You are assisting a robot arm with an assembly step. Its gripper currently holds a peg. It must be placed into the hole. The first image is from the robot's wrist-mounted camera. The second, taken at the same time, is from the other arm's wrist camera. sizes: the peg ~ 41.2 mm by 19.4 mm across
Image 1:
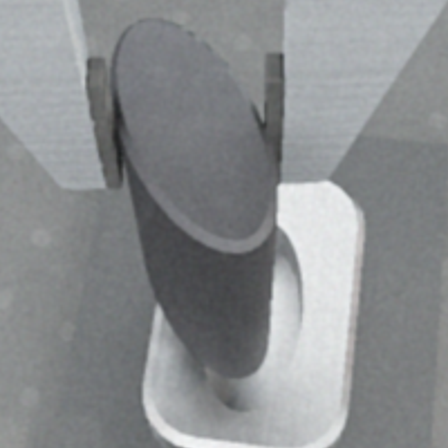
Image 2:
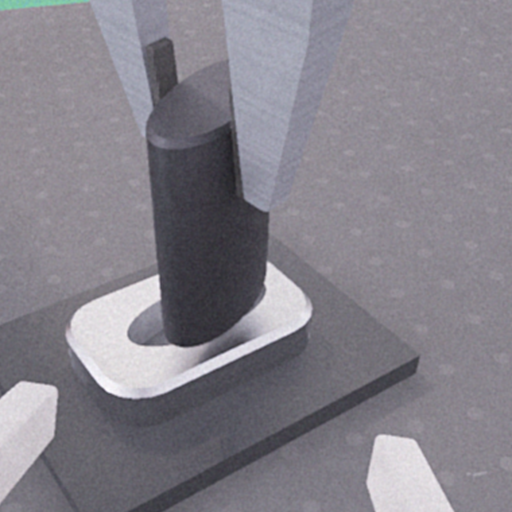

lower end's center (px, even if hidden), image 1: (205, 284)
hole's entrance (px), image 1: (252, 311)
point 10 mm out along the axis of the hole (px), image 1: (253, 290)
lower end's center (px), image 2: (217, 297)
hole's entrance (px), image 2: (198, 309)
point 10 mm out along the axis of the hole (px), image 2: (197, 279)
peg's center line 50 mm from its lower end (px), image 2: (213, 102)
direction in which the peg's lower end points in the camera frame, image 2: [0.01, 0.71, 0.70]
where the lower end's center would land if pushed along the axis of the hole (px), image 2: (217, 329)
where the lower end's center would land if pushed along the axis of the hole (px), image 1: (206, 306)
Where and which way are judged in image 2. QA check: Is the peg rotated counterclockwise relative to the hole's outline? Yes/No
Yes
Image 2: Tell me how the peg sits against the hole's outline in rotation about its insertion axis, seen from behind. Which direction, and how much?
Counterclockwise, 30 degrees
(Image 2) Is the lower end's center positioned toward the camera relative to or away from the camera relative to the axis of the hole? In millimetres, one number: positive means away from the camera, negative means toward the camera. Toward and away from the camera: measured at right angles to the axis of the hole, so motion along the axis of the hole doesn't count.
-7.8
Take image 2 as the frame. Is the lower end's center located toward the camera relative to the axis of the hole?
yes
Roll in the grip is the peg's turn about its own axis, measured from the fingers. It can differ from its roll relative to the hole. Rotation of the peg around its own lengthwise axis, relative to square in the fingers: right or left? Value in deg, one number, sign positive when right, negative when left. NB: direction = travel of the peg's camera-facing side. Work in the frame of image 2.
22
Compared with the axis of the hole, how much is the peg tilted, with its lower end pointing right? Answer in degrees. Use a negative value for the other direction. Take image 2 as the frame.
0
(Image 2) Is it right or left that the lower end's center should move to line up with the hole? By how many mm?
left, 4.7 mm
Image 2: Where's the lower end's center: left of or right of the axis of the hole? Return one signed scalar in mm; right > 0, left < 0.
4.7
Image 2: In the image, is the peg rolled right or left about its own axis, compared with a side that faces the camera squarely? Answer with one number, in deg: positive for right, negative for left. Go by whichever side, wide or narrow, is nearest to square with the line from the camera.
-27
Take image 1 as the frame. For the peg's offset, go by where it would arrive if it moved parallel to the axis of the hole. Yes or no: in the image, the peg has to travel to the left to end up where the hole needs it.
No
